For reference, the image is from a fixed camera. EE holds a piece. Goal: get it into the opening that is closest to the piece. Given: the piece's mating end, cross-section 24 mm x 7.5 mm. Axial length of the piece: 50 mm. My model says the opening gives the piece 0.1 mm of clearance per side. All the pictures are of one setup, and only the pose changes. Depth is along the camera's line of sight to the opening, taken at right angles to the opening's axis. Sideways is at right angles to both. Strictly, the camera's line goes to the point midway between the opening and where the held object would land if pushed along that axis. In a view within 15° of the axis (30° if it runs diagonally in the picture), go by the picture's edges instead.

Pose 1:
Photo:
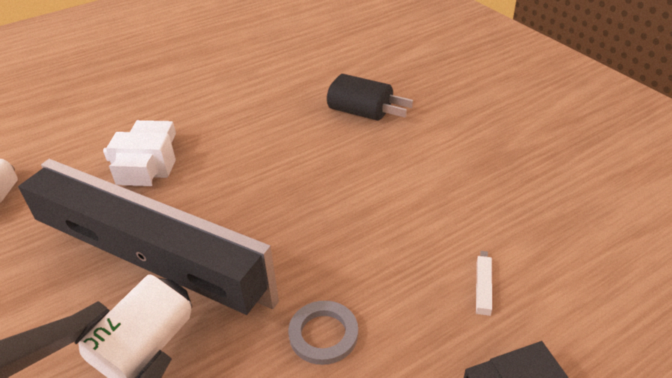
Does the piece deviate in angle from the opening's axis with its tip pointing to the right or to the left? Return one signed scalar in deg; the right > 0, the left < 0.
1.5

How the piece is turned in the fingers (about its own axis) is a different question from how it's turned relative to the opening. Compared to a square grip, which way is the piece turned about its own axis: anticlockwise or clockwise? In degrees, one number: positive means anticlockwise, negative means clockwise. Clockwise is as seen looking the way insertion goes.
11.4

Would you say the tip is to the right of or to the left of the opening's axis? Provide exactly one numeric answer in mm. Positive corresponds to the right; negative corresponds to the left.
-9.8

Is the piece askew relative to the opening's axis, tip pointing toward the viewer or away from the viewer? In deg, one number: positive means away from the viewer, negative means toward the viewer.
0.4
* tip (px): (178, 286)
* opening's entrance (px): (206, 285)

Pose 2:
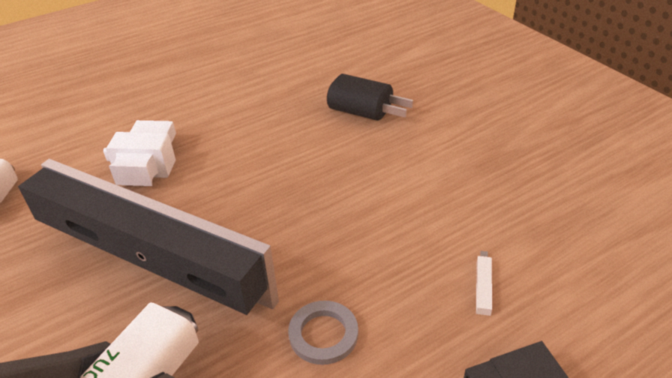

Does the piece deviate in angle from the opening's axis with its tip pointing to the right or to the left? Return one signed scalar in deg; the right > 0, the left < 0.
0.0

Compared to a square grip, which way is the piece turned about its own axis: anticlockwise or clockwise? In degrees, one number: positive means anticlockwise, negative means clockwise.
0.0

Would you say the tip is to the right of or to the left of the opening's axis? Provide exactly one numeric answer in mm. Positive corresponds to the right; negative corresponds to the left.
0.0

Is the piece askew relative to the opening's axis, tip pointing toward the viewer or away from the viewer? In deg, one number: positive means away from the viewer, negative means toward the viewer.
0.0

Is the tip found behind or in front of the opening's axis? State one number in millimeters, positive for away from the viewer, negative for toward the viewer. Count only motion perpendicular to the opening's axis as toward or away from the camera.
0.0
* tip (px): (184, 311)
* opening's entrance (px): (206, 285)

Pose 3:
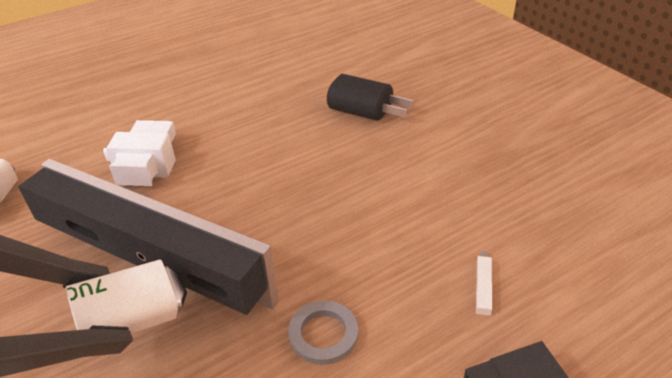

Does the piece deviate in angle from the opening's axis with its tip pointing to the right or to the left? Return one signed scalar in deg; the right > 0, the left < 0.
31.3

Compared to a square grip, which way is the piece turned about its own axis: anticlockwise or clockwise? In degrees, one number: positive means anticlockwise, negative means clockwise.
-9.7

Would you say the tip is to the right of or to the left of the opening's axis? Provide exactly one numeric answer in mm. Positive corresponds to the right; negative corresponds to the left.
-8.9
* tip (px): (183, 284)
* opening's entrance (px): (206, 285)

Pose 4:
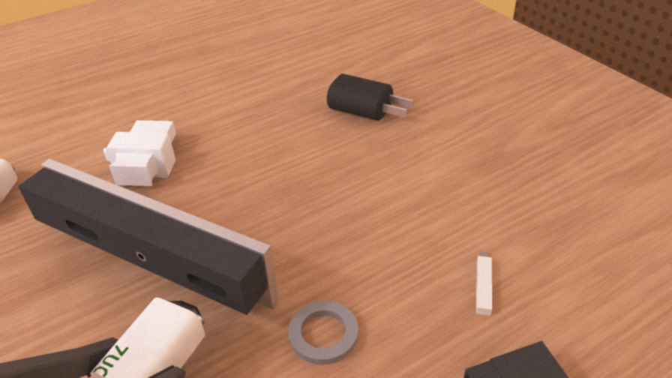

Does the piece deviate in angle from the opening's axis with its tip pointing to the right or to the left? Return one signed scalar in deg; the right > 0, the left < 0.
-2.3

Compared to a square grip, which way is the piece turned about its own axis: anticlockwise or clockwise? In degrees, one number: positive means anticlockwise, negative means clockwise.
0.0

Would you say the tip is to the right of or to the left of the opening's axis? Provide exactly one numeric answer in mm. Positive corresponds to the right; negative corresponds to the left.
-0.1

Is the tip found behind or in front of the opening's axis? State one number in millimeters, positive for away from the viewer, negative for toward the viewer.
-0.1
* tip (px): (189, 305)
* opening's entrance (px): (206, 285)

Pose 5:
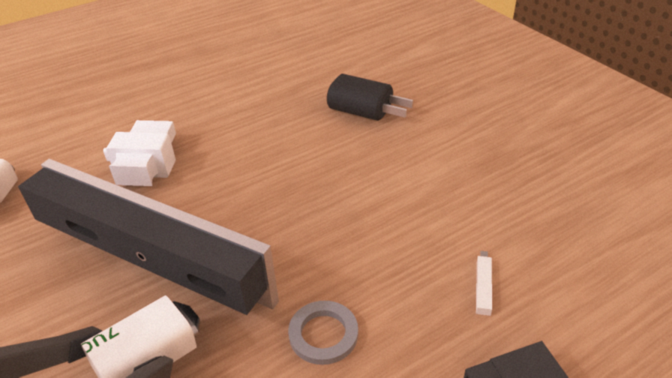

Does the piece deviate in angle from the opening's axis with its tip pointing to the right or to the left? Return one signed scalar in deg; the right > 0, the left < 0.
18.7

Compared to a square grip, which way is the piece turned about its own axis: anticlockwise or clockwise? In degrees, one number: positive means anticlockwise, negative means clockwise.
-2.0

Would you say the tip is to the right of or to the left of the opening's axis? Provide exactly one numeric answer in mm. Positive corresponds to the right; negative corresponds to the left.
4.2

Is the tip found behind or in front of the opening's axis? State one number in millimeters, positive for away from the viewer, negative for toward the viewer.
7.3
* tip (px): (194, 313)
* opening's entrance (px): (206, 285)

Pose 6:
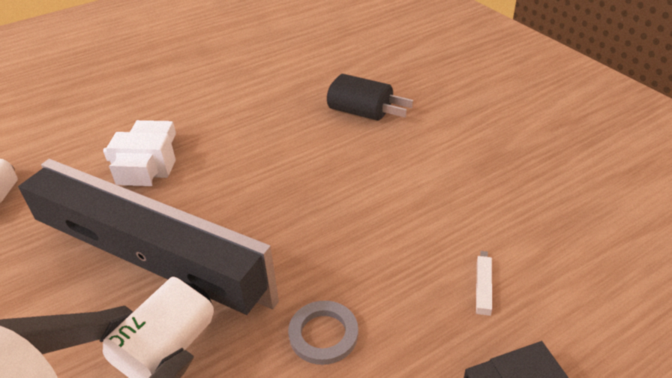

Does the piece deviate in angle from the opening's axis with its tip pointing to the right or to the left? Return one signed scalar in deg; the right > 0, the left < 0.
3.4

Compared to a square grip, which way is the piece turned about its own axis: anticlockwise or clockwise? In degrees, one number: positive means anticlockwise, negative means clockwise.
0.0

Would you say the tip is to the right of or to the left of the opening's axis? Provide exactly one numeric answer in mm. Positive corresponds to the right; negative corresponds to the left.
-0.7

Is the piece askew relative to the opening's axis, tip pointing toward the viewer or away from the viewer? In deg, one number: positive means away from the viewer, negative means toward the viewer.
5.0

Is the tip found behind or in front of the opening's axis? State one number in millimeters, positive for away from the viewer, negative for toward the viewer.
2.7
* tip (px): (200, 290)
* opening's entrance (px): (206, 285)

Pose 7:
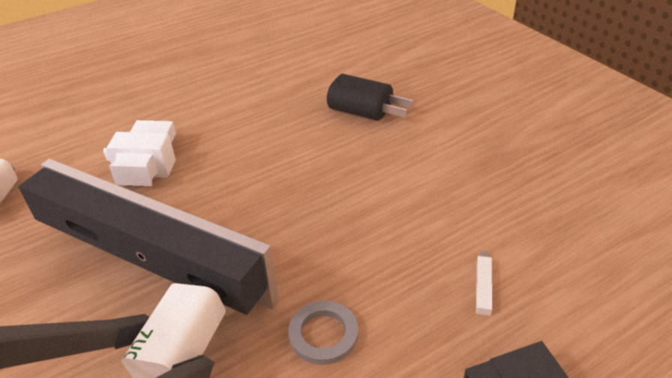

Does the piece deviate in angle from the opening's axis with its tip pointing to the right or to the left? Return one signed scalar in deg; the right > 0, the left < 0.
-8.7

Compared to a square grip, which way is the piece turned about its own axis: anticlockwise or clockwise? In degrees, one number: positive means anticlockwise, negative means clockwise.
11.4

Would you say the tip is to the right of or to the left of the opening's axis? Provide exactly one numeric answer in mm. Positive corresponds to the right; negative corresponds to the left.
0.0

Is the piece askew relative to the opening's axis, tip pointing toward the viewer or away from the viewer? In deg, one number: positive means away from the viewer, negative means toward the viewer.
6.1

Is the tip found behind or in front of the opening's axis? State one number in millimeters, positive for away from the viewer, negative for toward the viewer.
0.1
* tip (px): (205, 287)
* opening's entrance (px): (206, 285)
